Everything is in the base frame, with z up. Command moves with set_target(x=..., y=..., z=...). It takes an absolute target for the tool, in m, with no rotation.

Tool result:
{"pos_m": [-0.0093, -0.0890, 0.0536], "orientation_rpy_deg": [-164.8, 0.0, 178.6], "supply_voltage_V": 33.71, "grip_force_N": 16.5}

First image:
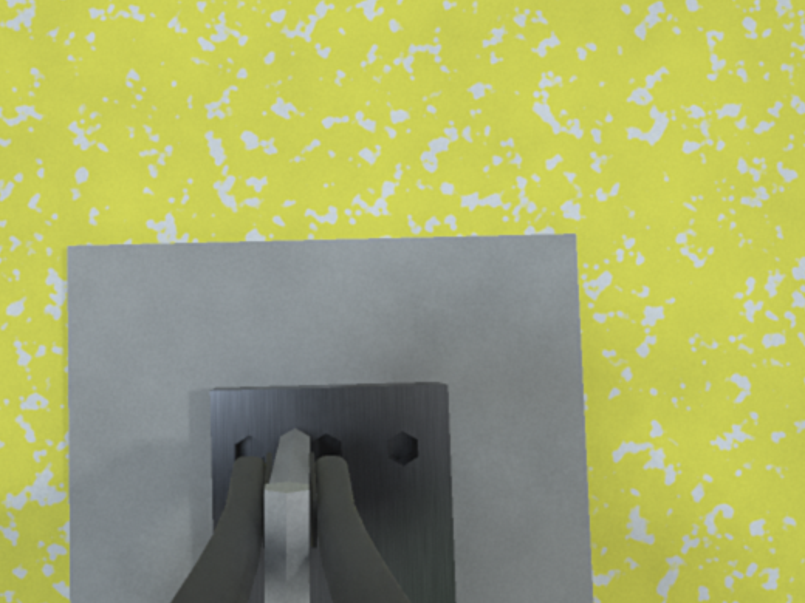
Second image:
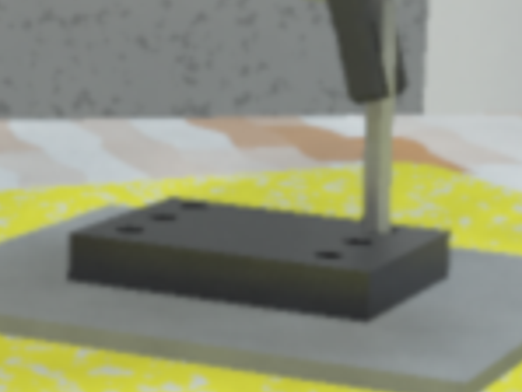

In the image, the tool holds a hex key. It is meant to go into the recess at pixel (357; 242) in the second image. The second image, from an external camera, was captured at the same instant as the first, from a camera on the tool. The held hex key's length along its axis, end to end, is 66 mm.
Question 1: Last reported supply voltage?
33.71 V
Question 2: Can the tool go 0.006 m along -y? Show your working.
Now at [-0.0093, -0.0890, 0.0536]
Move by [0.0000, -0.0060, 0.0000]
x: -0.0093 + 0.0000 = -0.0093
y: -0.0890 - 0.0060 = -0.0950
z: 0.0536 + 0.0000 = 0.0536
Answer: set_target(x=-0.0093, y=-0.0950, z=0.0536)
